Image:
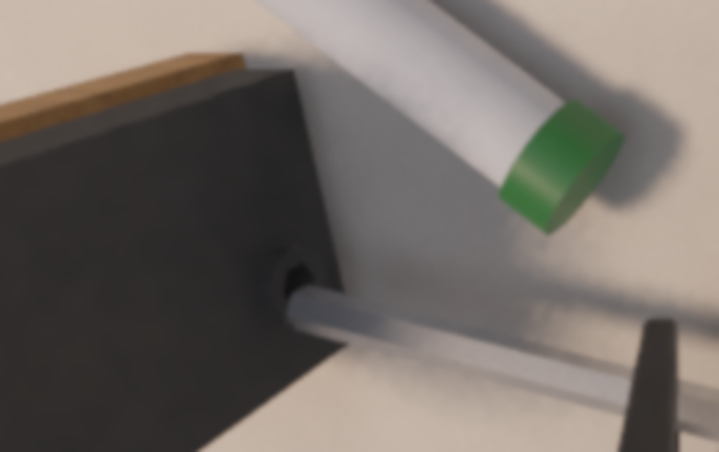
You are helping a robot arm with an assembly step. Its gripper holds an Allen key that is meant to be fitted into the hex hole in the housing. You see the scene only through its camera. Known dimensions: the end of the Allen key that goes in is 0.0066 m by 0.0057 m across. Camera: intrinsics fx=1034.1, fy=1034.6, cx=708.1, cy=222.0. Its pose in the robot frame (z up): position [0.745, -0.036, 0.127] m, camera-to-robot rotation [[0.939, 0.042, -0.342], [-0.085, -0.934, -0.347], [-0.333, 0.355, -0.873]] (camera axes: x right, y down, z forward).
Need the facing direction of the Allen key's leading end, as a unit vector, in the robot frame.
[-0.99, 0.16, -0.01]
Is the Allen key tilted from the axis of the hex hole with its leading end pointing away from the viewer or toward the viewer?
Toward
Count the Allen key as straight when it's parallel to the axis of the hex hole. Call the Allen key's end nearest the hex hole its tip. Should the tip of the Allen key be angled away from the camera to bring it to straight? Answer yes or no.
yes
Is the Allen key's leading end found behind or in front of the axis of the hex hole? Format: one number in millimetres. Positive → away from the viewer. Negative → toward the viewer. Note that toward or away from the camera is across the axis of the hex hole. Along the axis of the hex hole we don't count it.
-5
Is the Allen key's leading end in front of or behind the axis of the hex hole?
In front
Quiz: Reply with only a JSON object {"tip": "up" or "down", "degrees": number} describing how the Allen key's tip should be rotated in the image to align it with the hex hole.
{"tip": "down", "degrees": 8}
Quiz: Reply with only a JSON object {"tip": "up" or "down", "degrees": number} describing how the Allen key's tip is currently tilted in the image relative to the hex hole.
{"tip": "up", "degrees": 8}
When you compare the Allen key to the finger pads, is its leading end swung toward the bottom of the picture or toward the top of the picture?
Up
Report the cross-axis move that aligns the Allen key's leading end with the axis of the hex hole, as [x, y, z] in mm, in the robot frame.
[0.0, 0.6, -5.7]
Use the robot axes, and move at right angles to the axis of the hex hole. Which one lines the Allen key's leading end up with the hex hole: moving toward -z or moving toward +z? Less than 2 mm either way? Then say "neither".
-z
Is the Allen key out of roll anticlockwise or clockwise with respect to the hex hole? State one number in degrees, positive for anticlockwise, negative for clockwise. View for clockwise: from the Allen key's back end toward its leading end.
-3
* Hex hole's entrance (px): (299, 284)
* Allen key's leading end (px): (299, 306)
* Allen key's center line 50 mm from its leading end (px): (611, 387)
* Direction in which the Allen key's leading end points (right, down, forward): [-0.94, -0.19, 0.29]
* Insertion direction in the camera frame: [-0.94, -0.04, 0.34]
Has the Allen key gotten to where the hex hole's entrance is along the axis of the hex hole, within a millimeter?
No
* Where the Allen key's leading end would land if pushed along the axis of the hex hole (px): (273, 304)
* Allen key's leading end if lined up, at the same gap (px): (324, 286)
